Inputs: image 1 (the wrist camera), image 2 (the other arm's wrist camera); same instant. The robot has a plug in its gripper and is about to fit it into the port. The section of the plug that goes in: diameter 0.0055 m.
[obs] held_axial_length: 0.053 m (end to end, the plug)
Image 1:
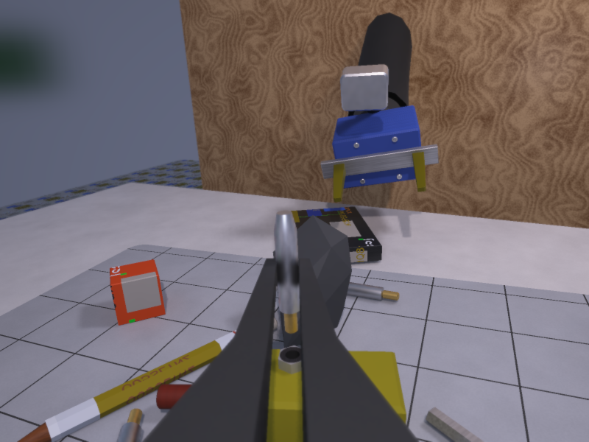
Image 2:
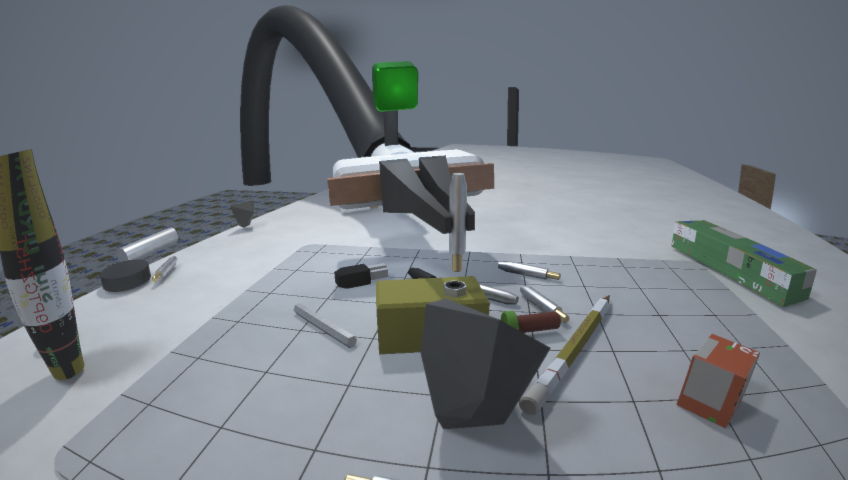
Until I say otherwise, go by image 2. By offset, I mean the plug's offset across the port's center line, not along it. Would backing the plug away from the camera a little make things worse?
No
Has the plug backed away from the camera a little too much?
No
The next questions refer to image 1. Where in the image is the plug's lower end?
[291, 331]
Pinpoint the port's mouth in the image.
[292, 354]
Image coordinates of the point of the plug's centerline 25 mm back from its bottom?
[288, 277]
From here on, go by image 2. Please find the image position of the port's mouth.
[455, 284]
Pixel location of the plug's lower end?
[456, 270]
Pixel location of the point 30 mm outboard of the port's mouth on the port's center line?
[456, 233]
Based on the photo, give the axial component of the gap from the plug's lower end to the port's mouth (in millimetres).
10
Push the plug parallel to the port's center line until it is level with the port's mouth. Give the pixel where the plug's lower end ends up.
[456, 287]
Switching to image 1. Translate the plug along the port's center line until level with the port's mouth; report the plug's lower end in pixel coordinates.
[292, 350]
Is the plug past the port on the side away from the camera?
Yes
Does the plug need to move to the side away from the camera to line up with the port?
No
